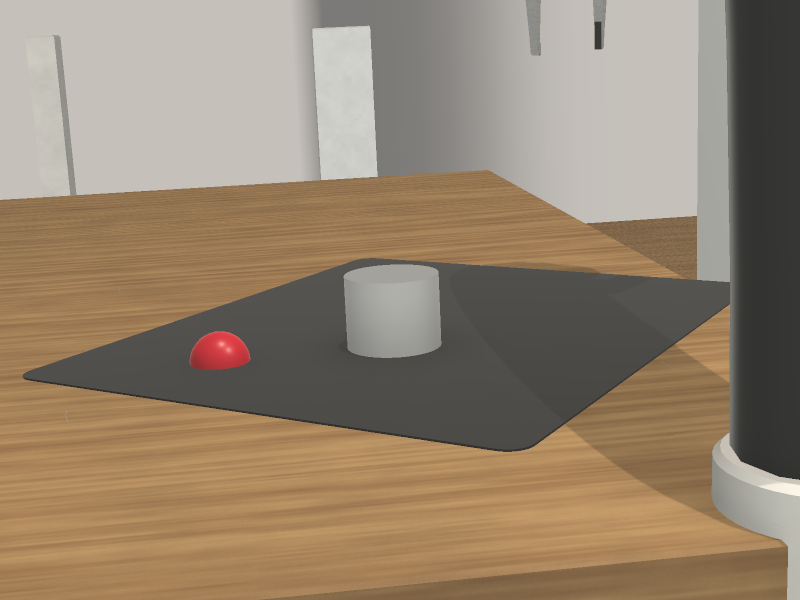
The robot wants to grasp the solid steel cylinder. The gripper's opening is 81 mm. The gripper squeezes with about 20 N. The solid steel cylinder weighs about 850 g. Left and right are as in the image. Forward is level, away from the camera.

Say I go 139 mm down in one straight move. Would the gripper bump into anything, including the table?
No
